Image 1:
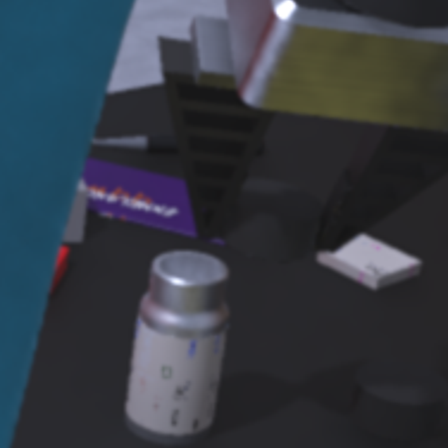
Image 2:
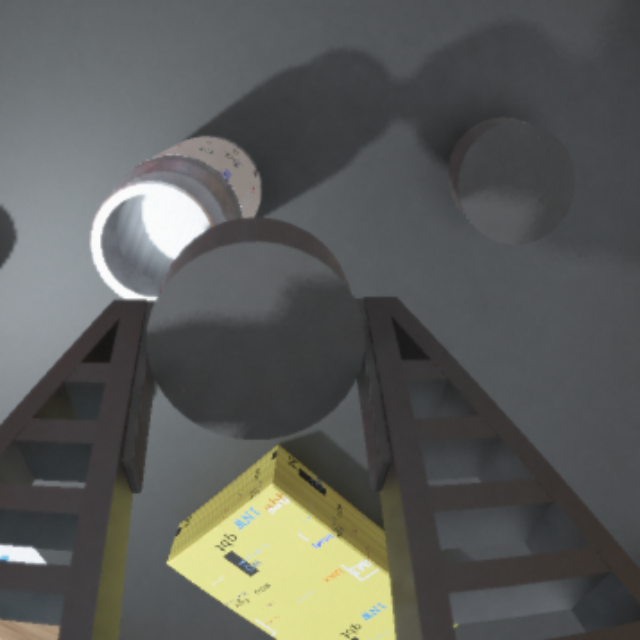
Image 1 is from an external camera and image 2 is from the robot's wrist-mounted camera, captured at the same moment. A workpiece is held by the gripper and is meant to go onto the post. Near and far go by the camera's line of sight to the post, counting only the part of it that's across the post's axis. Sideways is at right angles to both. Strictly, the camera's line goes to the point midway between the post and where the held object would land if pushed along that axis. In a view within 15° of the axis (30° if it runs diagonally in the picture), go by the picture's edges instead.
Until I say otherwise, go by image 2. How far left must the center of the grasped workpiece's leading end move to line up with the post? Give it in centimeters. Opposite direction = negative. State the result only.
1.99
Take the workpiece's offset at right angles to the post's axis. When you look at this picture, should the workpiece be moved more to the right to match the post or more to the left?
left
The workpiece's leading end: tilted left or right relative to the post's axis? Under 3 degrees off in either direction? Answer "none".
left
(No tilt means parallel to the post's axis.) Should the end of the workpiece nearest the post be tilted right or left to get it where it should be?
right
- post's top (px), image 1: (190, 267)
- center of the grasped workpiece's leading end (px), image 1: (263, 240)
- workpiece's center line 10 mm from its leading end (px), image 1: (271, 210)
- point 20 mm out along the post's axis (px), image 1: (199, 208)
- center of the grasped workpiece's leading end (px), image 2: (255, 310)
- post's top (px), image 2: (151, 246)
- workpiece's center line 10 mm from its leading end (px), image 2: (255, 336)
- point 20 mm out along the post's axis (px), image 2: (116, 283)
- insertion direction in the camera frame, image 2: [0.13, -0.35, 0.93]
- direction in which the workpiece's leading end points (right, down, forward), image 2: [0.02, -0.36, 0.93]
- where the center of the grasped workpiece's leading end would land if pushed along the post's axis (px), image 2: (263, 283)
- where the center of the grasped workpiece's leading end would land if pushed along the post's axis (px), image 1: (256, 277)
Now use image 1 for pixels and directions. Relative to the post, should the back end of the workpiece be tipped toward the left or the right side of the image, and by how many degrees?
Toward the left side, 6 degrees
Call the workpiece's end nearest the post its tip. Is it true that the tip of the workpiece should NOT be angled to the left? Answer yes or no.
yes
